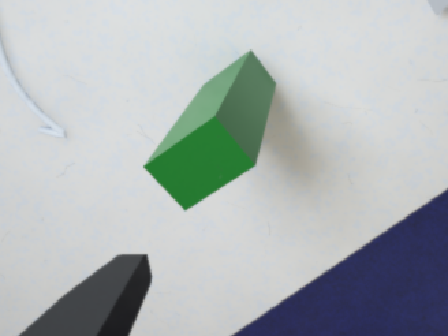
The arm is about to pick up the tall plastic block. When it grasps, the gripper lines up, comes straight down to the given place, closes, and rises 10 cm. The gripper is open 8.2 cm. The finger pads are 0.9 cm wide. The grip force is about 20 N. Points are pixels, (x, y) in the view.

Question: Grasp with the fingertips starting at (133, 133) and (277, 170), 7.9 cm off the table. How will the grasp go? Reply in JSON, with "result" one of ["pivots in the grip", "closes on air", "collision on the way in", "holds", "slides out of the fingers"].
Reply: {"result": "slides out of the fingers"}
